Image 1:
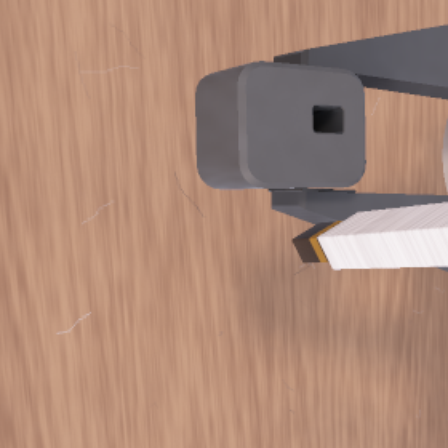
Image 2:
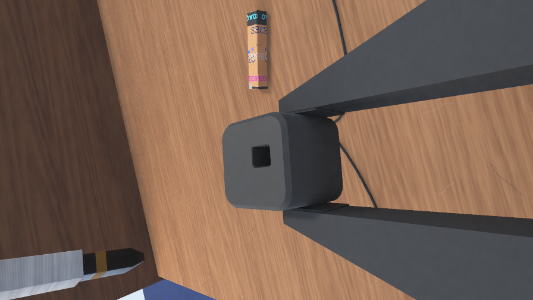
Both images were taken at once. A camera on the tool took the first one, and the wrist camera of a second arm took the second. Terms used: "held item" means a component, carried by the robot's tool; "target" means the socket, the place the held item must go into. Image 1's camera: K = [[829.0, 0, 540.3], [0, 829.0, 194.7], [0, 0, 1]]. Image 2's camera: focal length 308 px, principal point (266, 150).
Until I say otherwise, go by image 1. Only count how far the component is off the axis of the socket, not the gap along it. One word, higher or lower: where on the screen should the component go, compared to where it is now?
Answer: higher
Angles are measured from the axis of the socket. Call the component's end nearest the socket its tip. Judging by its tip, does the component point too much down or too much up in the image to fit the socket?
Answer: down
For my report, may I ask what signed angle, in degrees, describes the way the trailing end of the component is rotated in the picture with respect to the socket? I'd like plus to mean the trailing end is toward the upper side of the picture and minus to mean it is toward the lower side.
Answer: +4.2°
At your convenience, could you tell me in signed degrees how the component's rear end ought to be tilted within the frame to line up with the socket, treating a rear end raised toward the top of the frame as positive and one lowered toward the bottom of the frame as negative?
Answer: -4.2°
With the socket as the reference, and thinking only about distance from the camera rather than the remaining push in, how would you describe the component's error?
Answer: Closer to the camera than the target
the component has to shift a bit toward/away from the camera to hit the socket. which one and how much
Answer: away, 22.5 mm
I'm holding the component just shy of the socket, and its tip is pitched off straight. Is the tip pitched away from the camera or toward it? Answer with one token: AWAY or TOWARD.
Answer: TOWARD
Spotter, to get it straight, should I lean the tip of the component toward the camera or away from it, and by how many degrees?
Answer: Away from the camera, 2.0°
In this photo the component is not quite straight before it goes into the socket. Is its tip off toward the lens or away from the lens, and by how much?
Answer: Toward the lens, 2.0°
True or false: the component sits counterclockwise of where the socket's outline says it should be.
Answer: True.
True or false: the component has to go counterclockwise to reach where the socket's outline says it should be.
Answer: False.
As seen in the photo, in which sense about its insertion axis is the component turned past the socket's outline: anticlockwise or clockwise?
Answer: anticlockwise
